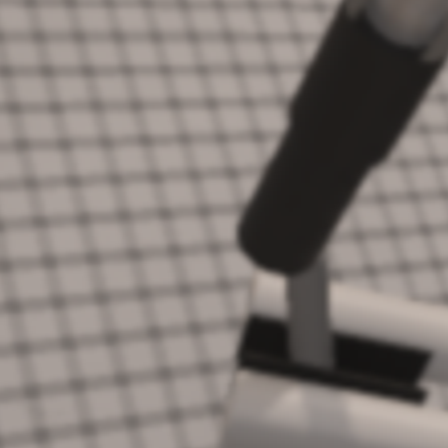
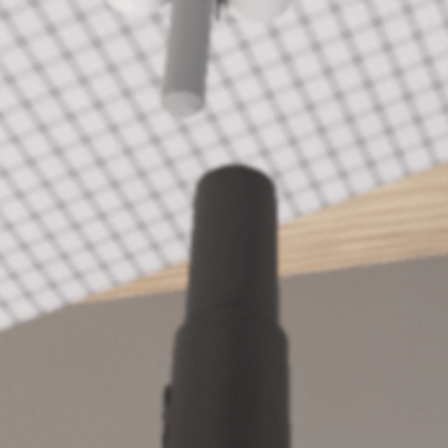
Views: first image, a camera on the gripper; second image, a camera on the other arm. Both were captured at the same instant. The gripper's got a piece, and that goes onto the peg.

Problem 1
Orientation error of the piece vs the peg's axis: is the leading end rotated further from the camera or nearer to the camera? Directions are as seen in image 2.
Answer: Further

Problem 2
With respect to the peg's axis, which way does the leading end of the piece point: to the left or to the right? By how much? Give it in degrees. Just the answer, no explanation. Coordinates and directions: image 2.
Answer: 1° left

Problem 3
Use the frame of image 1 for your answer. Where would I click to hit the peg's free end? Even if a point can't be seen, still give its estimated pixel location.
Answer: (304, 244)

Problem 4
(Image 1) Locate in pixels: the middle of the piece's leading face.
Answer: (278, 240)

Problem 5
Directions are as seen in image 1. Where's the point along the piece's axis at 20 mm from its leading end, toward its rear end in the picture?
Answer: (337, 132)

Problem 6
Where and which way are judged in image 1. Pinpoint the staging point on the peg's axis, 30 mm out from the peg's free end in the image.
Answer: (292, 62)

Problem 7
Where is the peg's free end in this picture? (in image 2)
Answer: (182, 111)

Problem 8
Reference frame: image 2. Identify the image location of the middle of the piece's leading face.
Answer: (235, 192)

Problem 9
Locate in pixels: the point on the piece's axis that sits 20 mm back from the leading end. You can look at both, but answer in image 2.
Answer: (231, 333)

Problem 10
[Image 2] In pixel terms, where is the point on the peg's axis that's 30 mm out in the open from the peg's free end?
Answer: (157, 365)

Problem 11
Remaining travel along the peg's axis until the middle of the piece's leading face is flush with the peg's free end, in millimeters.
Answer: 9.2 mm

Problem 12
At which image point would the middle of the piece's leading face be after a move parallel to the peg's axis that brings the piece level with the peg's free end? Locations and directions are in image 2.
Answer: (240, 122)

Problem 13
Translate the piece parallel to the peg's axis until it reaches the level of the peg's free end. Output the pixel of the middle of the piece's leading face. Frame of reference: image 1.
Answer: (282, 291)

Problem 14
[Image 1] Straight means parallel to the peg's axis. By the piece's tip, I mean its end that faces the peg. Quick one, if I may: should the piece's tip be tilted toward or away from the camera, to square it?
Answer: Toward

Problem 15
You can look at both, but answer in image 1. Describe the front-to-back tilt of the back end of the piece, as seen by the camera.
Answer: Leaning toward the camera
